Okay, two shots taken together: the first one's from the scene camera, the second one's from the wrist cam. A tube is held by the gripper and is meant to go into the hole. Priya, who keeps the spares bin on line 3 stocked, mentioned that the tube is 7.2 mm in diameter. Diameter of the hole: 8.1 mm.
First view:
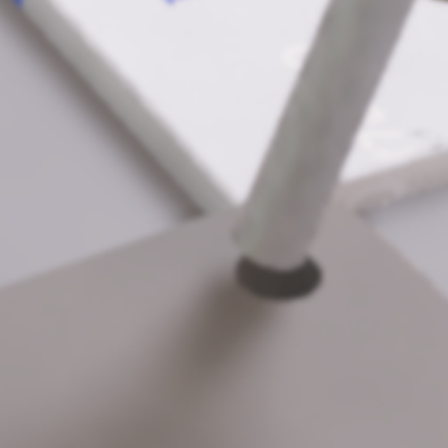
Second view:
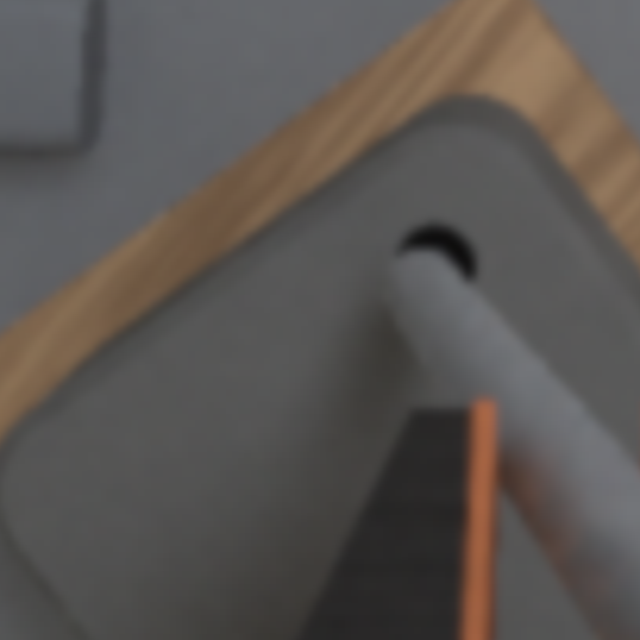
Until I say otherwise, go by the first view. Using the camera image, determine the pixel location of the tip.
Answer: (269, 242)
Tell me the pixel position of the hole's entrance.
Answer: (278, 273)
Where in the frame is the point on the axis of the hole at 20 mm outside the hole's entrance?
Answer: (299, 96)
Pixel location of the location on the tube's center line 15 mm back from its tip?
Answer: (324, 113)
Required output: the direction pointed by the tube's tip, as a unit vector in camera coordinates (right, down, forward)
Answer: [-0.31, 0.74, 0.60]
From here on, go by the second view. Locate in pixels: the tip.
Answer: (419, 287)
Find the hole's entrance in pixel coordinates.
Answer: (435, 264)
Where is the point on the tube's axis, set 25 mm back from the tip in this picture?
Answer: (464, 345)
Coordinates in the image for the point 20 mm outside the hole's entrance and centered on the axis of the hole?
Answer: (417, 314)
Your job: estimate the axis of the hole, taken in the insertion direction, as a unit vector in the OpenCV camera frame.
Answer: [0.00, -0.07, 1.00]
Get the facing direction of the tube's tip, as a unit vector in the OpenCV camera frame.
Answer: [-0.23, -0.03, 0.97]
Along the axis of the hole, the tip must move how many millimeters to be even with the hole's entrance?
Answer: 4.4 mm
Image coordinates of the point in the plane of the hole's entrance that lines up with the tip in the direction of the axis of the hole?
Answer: (423, 276)
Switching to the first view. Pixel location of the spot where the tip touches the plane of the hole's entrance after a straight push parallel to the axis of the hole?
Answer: (264, 280)
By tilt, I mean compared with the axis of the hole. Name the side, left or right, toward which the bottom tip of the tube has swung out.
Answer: left
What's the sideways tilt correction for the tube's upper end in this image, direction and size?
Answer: Left, 13°
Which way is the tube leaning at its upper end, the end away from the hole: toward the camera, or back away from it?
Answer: Back away from it
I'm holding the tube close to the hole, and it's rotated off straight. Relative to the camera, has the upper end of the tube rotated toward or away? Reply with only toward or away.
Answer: away
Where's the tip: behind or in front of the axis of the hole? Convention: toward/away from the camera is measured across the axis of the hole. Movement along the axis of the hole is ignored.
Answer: In front
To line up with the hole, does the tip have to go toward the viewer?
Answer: No
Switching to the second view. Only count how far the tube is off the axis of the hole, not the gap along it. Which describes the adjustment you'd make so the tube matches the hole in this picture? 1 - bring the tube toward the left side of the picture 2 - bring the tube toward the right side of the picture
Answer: 2
